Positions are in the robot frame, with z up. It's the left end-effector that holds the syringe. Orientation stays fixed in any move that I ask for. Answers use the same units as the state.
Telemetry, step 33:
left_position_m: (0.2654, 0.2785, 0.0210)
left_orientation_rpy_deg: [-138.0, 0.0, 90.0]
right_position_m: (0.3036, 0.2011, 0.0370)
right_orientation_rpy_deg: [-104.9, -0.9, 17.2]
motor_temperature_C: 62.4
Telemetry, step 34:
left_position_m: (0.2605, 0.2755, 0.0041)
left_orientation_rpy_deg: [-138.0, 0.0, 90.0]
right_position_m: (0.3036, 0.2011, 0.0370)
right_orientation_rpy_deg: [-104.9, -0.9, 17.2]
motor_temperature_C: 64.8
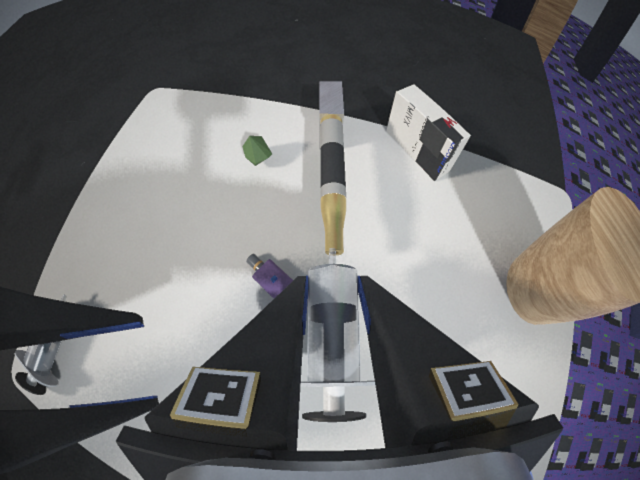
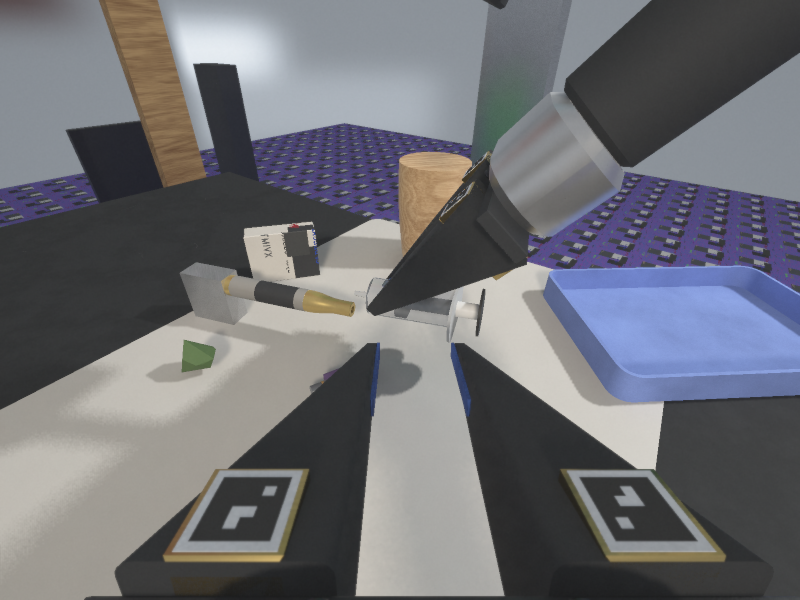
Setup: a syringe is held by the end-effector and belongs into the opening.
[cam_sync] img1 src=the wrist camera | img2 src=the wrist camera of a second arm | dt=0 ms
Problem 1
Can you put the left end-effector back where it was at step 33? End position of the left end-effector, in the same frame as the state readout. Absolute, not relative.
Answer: (0.2654, 0.2785, 0.0210)
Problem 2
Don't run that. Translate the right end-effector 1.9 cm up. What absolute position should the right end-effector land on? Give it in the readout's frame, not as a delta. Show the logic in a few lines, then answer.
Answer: Now at (0.3036, 0.2011, 0.0370)
Move by (0.0000, 0.0000, 0.0190)
x: 0.3036 + 0.0000 = 0.3036
y: 0.2011 + 0.0000 = 0.2011
z: 0.0370 + 0.0190 = 0.0560
Answer: (0.3036, 0.2011, 0.0560)
